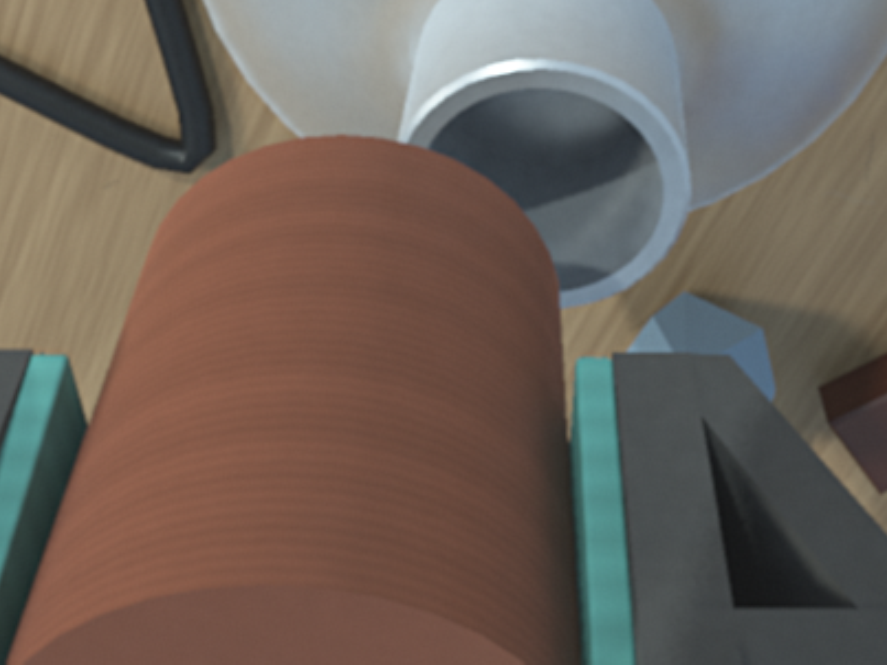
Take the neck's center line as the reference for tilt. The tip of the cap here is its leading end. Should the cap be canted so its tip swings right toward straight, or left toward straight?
Right
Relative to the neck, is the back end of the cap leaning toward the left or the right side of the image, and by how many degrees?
Toward the right side, 3.2 degrees
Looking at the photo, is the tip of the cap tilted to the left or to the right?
To the left.
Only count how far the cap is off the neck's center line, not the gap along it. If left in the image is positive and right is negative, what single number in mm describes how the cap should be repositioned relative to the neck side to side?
-8.6 mm
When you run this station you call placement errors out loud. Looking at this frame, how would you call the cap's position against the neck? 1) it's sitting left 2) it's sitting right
1
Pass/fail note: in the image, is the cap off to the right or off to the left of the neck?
Off to the left
